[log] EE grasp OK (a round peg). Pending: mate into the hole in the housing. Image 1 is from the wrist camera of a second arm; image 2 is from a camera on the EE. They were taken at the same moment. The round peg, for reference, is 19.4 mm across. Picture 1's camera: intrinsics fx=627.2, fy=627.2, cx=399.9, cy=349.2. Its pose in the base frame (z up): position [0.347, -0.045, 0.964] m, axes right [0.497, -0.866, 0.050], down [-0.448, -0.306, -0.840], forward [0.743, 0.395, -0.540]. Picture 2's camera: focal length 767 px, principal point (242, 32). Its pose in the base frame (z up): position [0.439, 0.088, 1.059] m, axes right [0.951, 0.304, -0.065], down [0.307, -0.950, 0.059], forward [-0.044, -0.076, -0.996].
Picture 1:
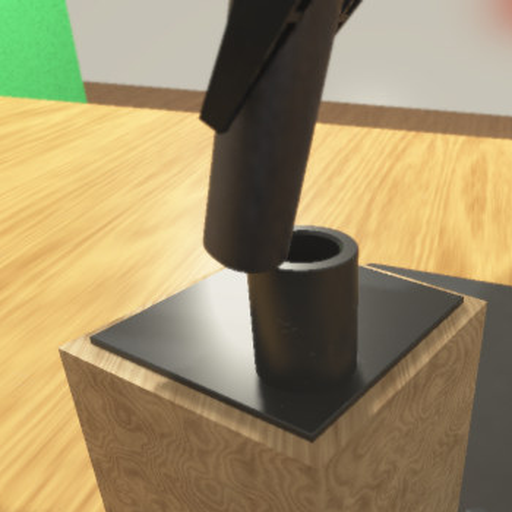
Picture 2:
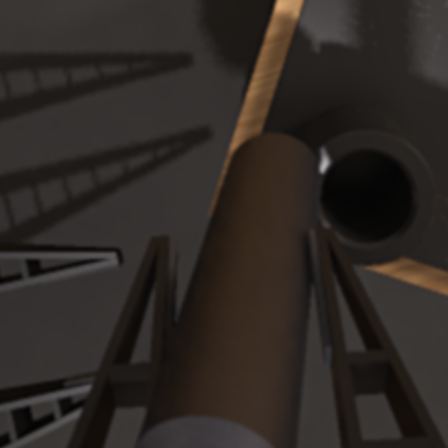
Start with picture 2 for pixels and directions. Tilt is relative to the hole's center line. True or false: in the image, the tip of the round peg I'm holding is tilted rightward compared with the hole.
True

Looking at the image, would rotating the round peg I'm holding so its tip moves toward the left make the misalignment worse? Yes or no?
No

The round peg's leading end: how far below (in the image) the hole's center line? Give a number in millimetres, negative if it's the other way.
-7.0

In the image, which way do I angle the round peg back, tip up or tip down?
Tip down

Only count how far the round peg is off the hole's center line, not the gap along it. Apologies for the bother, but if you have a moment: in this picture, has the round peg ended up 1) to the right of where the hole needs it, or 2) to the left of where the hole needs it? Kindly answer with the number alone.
2
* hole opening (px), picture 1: (302, 245)
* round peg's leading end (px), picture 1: (244, 253)
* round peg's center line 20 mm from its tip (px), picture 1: (257, 176)
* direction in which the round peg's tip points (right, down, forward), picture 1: [-0.29, 0.73, 0.63]
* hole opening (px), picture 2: (366, 199)
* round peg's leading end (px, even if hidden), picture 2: (275, 170)
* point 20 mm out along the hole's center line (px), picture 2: (376, 228)
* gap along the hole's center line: 5.0 mm
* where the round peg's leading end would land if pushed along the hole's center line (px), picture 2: (275, 165)
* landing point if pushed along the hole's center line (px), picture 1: (246, 273)
